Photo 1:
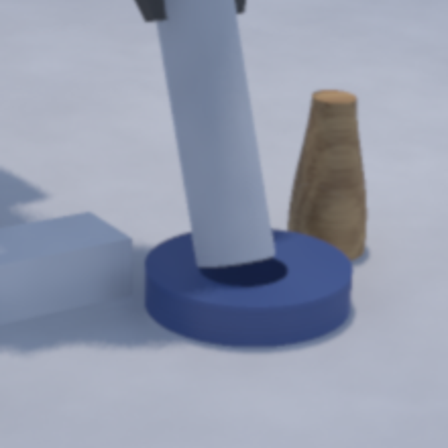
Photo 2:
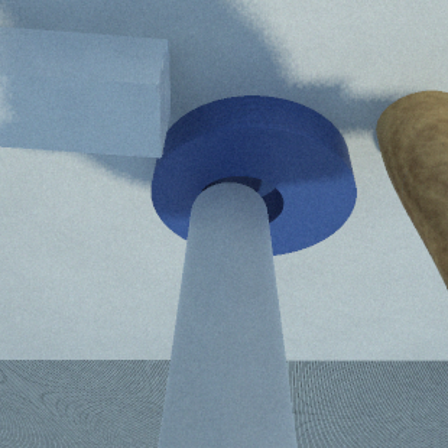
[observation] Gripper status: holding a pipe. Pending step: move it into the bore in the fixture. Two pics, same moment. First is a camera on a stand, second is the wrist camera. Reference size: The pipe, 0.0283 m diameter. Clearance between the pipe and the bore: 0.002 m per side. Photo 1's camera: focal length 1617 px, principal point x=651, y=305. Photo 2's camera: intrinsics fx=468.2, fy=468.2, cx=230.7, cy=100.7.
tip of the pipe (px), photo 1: x=236, y=259
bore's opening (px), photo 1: x=243, y=269
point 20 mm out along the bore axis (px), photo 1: x=245, y=219
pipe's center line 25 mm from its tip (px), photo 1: x=225, y=192
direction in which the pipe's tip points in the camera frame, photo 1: [0.12, 0.98, 0.17]
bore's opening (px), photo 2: x=240, y=204
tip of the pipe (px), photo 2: x=229, y=216
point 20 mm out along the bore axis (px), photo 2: x=239, y=251
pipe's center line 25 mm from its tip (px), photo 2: x=229, y=261
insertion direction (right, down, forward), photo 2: [0.03, -0.65, 0.76]
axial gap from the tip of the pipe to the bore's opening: 0.0050 m
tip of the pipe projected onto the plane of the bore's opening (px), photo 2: x=229, y=204
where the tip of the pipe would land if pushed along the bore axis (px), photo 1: x=236, y=272

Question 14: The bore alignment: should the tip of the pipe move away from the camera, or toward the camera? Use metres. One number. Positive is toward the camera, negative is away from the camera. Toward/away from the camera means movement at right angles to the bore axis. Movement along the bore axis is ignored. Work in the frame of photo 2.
0.0006

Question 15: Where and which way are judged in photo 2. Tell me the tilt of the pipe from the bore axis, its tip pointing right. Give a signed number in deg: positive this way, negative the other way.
-1

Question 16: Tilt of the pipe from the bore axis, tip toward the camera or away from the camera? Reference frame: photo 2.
away

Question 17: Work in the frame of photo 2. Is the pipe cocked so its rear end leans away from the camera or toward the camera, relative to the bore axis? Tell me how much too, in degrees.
20° toward

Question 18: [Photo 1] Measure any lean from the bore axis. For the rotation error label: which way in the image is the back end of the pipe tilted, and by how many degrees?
Left, 11°

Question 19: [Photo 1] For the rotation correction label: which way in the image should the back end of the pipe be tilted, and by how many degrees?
Right, 11°

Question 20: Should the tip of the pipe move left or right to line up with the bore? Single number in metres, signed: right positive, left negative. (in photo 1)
0.0028

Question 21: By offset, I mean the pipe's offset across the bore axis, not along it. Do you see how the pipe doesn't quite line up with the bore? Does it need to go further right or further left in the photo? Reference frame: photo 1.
It needs to go further right.
